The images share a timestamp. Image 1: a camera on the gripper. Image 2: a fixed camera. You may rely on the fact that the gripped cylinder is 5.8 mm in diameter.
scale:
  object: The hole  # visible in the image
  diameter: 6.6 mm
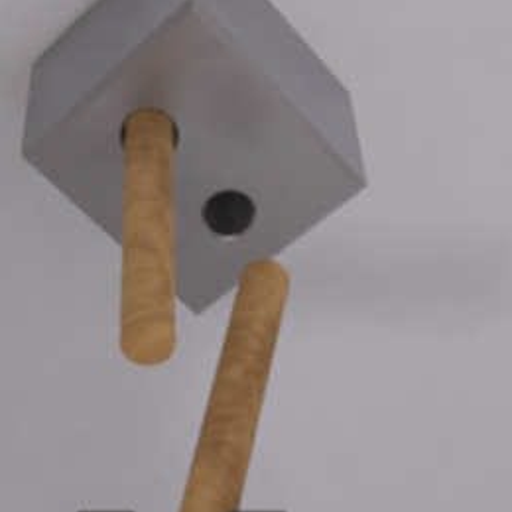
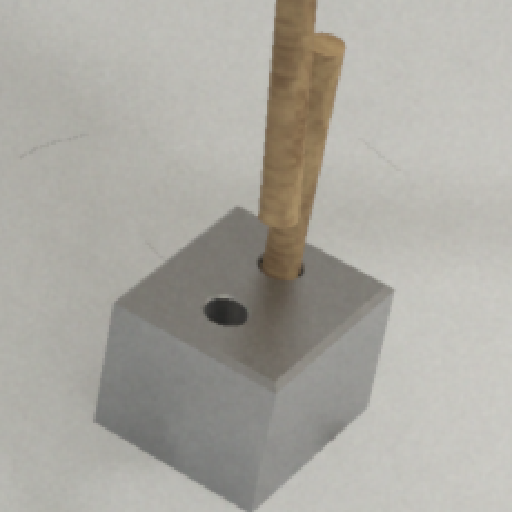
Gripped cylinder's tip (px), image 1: [265, 280]
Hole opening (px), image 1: [229, 215]
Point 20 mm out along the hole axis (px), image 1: [234, 308]
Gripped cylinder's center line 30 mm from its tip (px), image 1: [222, 456]
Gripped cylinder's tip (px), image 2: [278, 218]
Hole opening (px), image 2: [226, 310]
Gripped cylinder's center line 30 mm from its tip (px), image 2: [294, 28]
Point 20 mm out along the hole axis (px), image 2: [246, 204]
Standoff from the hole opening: 20.0 mm
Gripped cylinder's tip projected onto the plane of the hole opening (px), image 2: [257, 324]
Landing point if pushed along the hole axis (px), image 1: [256, 187]
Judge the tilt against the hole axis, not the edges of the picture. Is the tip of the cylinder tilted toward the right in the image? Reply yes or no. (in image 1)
yes
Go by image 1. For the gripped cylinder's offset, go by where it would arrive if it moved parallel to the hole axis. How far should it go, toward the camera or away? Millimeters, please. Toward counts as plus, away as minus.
-3.5 mm
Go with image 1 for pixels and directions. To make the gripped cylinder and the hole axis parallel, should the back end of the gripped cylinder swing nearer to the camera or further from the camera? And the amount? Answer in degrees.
Nearer, 1°
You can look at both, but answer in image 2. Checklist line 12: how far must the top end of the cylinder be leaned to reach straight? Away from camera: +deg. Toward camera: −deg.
-10°
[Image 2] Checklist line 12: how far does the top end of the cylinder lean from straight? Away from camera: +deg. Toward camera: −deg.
10°
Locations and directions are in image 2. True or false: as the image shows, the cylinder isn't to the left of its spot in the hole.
True
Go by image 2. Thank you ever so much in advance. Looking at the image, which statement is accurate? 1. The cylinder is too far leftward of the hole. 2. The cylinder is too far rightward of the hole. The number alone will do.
2
